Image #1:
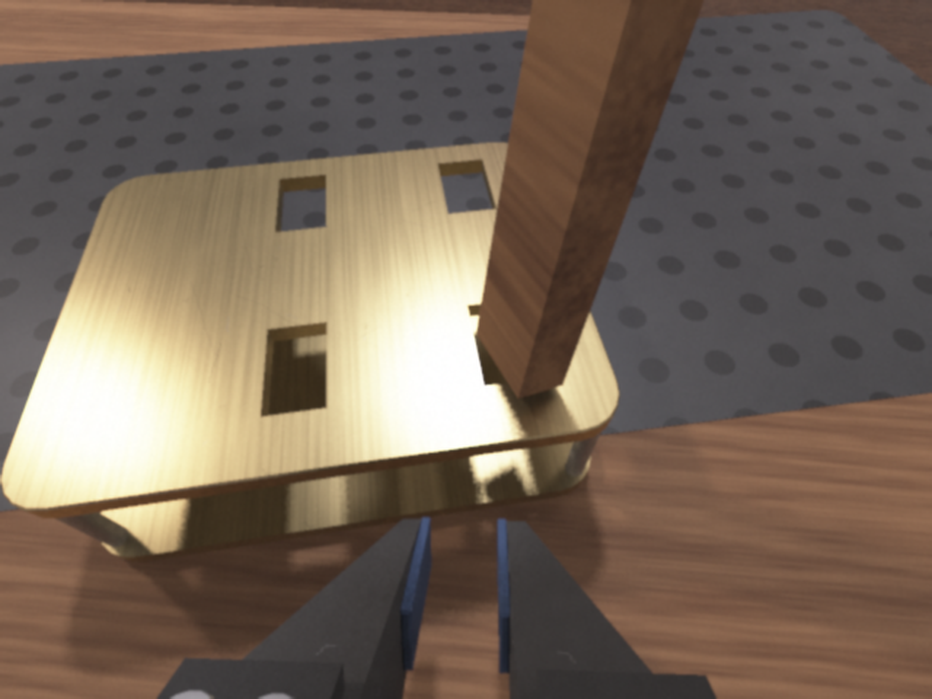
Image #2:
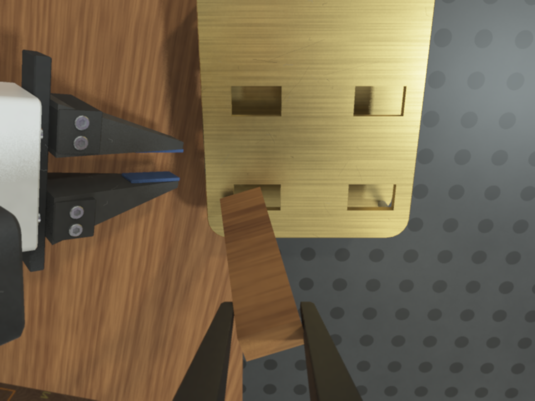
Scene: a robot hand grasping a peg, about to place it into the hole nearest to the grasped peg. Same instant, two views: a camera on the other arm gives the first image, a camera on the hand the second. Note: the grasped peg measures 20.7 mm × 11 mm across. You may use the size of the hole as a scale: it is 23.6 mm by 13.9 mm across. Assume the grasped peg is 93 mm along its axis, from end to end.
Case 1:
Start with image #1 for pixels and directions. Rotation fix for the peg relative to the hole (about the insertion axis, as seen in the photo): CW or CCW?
CW
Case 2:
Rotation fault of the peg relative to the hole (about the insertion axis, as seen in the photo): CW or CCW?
CCW
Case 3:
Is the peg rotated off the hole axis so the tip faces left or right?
Left
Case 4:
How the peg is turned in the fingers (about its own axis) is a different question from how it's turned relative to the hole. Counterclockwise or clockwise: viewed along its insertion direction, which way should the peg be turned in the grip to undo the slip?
It should be turned clockwise in the grip.
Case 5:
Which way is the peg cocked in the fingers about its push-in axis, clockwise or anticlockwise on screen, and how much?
anticlockwise, 14°
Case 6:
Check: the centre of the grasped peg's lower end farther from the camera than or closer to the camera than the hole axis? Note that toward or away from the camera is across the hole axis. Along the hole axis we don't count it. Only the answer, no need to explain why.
Closer
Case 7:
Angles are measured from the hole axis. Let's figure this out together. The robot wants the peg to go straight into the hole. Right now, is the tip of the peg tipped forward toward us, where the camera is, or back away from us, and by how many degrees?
Forward toward us, 11 degrees.
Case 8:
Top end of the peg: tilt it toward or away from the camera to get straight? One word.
toward
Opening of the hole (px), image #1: (504, 339)
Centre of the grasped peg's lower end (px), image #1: (517, 357)
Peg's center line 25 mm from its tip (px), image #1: (541, 265)
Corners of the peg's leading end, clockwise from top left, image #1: (475, 332), (517, 322), (563, 385), (518, 398)
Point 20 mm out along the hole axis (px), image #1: (509, 280)
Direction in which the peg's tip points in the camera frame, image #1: [-0.11, 0.71, 0.70]
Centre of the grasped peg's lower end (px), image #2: (242, 201)
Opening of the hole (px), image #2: (257, 197)
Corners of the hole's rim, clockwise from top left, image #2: (233, 184), (280, 184), (280, 210), (233, 210)
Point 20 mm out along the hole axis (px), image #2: (256, 212)
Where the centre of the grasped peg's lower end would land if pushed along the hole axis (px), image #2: (243, 200)
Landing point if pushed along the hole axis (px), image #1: (516, 363)
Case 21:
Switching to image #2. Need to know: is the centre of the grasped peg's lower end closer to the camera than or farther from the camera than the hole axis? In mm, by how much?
2.3 mm farther
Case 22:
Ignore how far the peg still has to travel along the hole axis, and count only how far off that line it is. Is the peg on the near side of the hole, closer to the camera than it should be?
No
